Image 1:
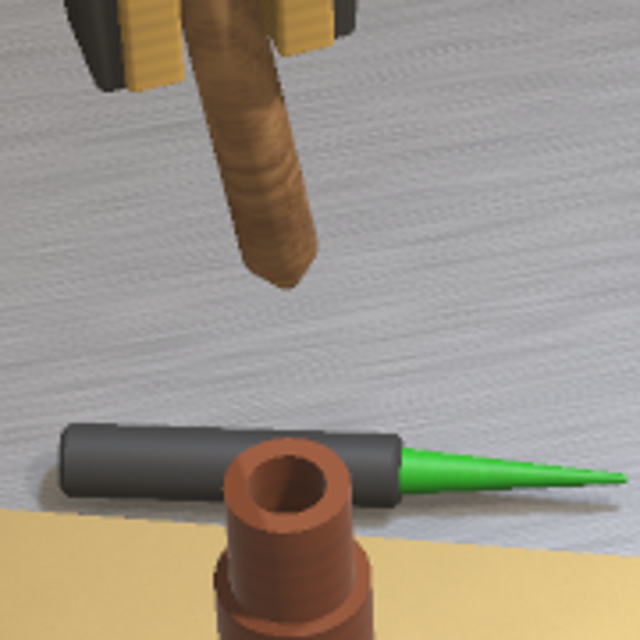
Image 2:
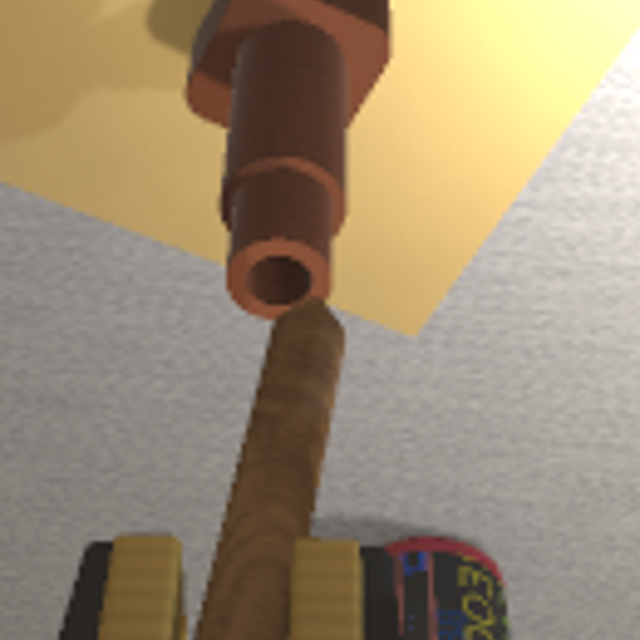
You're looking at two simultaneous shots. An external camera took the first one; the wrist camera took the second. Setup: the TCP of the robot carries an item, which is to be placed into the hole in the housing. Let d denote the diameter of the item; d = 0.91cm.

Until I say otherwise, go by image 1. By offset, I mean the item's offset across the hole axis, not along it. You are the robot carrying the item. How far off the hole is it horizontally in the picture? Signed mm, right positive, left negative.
+2 mm
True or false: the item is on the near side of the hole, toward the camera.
False
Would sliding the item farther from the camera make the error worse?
Yes
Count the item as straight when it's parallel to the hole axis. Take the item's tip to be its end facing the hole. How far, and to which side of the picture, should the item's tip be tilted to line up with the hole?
7° to the left
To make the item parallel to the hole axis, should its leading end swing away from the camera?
no
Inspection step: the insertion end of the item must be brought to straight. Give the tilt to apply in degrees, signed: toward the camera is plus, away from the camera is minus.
3°
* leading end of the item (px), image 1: (287, 281)
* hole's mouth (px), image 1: (286, 484)
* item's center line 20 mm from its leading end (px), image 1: (258, 163)
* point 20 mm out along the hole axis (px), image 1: (279, 366)
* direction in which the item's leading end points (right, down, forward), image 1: [0.17, 0.66, 0.73]
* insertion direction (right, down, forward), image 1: [0.04, 0.70, 0.71]
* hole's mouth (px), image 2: (279, 281)
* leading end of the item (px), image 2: (315, 305)
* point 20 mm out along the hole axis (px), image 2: (273, 385)
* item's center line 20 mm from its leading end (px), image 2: (288, 426)
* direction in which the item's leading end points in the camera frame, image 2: [0.13, -0.56, 0.82]
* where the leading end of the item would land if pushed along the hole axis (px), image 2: (317, 206)
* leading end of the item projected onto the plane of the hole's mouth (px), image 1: (294, 396)
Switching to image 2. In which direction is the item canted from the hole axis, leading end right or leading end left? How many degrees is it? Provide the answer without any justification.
8 degrees right
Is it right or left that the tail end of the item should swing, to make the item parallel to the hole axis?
right
